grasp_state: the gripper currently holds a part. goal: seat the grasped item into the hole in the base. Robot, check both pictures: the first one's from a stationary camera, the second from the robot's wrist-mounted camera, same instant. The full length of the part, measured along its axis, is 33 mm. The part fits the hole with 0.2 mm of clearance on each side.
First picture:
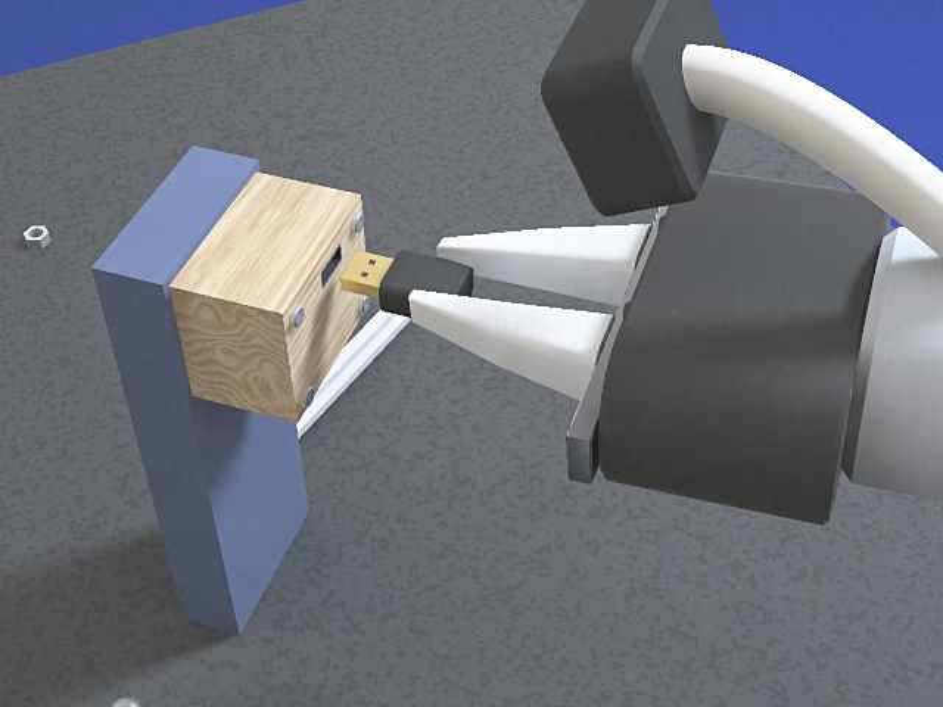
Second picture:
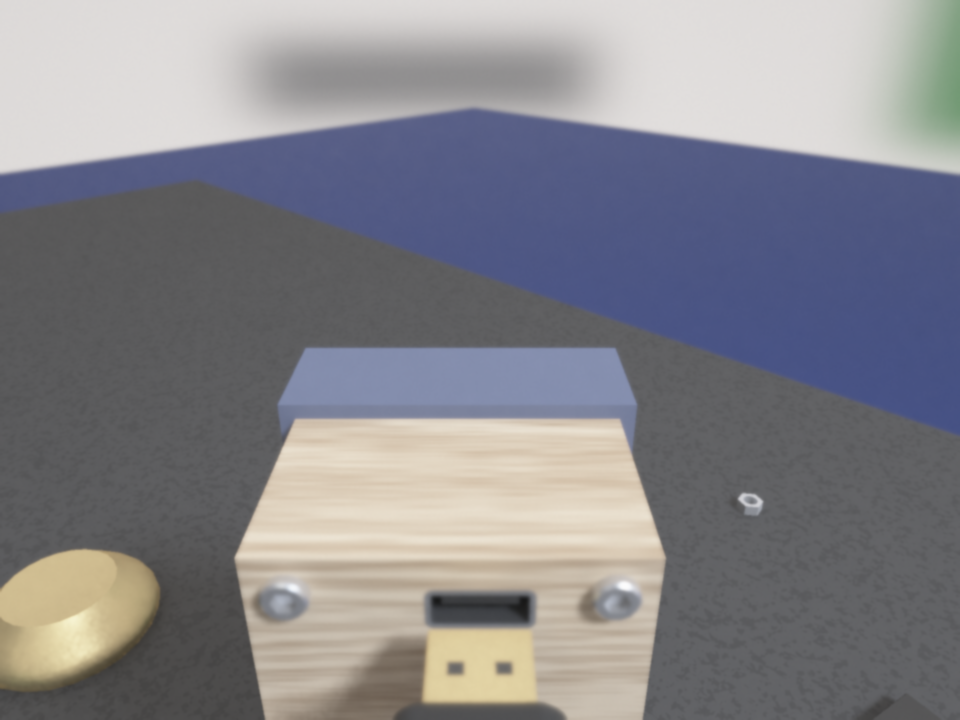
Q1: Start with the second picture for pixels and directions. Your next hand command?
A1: It's lined up and straight, so guide it straight in.
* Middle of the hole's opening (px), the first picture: x=331, y=266
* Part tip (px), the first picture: x=349, y=270
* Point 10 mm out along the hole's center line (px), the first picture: x=365, y=274
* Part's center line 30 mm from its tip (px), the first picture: x=454, y=294
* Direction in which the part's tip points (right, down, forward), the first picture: [-0.94, -0.23, 0.24]
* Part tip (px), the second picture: x=479, y=642
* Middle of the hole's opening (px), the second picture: x=480, y=609
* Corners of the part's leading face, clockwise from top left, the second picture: x=428, y=628, x=531, y=628, x=530, y=655, x=429, y=655
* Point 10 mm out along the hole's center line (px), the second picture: x=480, y=676
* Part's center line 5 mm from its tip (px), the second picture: x=479, y=677
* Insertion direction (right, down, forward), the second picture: [0.00, -0.44, 0.90]
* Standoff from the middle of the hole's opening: 5.3 mm
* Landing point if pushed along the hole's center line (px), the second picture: x=479, y=608
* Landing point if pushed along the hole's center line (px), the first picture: x=331, y=266
